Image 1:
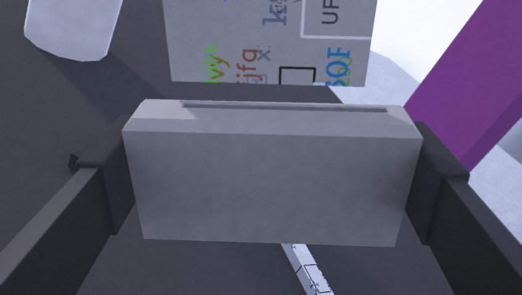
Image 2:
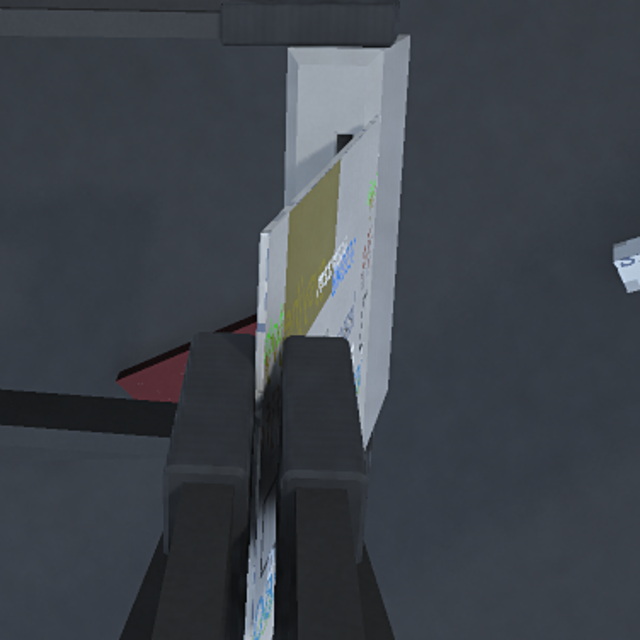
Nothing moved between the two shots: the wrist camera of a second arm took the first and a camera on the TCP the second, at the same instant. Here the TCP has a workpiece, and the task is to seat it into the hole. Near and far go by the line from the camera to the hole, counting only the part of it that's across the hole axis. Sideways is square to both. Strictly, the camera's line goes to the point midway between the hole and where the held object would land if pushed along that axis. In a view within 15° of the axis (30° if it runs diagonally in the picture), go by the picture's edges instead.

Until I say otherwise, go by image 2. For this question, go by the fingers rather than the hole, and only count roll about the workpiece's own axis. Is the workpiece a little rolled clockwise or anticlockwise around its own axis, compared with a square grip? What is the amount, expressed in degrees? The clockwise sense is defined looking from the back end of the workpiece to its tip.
0°

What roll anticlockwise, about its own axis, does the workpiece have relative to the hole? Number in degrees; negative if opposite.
-1

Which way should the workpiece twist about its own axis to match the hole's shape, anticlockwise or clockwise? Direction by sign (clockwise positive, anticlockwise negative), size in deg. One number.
-1

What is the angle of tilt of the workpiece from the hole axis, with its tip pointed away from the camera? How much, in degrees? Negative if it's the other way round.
1

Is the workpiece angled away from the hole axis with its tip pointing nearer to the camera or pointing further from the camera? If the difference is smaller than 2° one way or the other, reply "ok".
ok

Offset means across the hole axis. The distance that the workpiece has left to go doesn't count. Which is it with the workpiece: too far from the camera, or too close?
Too close to the camera, 7 mm.

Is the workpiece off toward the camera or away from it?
toward

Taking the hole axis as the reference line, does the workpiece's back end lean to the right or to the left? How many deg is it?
Right, 1°

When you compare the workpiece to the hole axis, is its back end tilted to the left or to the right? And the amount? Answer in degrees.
Right, 1°
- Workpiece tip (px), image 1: x=267, y=83
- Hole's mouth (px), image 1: x=284, y=107
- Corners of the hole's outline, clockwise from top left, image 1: x=184, y=102, x=386, y=107, x=388, y=112, x=182, y=107
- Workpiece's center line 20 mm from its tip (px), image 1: x=268, y=9
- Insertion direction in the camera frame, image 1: [-0.01, 0.85, 0.52]
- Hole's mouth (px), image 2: x=338, y=290
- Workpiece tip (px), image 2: x=366, y=272
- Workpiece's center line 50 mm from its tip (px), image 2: x=315, y=369
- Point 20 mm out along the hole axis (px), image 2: x=316, y=323
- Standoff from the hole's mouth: 4 mm
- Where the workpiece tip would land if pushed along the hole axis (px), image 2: x=370, y=265
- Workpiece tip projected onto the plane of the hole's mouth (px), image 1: x=266, y=98

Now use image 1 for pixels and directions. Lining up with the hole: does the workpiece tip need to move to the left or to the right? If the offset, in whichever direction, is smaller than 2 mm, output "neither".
Right

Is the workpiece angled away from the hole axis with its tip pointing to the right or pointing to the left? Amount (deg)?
0°
